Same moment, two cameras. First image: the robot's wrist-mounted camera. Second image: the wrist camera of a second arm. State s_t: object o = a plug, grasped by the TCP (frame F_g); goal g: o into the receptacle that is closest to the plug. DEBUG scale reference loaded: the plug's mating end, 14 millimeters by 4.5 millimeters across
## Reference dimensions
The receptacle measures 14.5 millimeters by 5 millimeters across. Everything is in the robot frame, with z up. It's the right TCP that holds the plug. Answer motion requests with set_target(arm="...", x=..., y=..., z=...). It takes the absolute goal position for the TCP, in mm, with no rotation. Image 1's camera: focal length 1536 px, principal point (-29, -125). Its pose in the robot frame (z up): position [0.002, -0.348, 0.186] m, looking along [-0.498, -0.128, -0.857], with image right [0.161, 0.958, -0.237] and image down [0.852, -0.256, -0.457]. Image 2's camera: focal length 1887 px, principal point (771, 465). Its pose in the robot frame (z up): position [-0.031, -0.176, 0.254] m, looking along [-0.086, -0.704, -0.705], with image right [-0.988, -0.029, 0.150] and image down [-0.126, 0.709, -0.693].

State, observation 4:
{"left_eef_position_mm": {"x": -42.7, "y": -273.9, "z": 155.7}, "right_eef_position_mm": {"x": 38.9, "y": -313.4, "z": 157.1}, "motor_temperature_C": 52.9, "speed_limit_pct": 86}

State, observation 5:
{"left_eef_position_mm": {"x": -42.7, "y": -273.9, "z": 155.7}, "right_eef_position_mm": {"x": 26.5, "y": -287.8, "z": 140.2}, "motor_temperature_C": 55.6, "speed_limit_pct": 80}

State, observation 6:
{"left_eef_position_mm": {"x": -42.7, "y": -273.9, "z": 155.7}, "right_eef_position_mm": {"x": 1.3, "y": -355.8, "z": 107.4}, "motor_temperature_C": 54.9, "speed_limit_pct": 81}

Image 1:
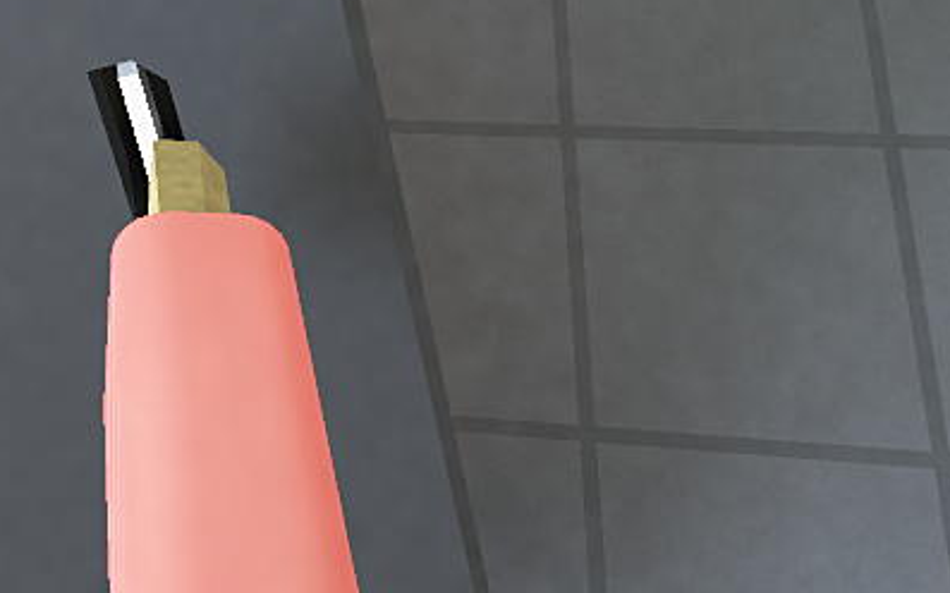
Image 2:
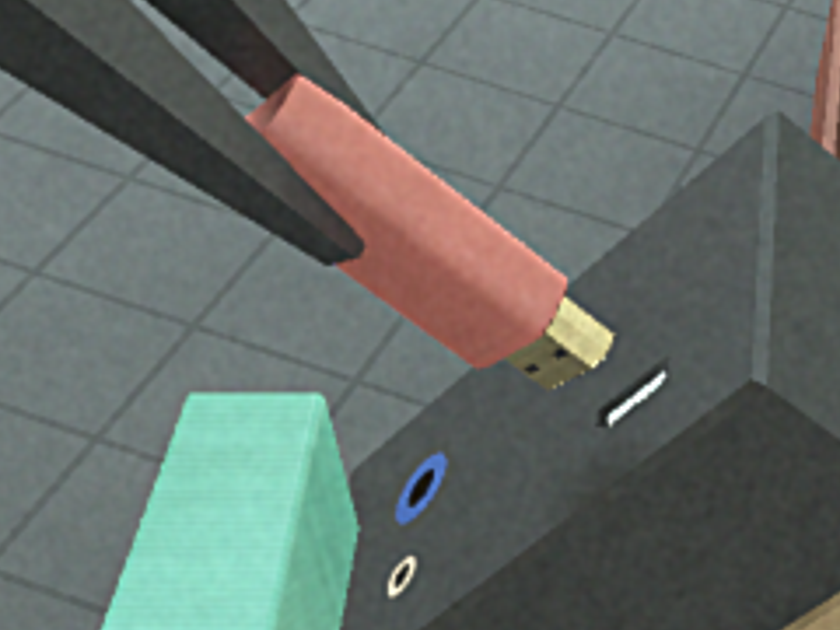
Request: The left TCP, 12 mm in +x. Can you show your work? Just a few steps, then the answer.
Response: Now at {"x": -42.7, "y": -273.9, "z": 155.7}
Move by {"x": 12.0, "y": 0.0, "z": 0.0}
x: -42.7 + 12.0 = -30.7
y: -273.9 + 0.0 = -273.9
z: 155.7 + 0.0 = 155.7
Answer: set_target(arm="left", x=-30.7, y=-273.9, z=155.7)
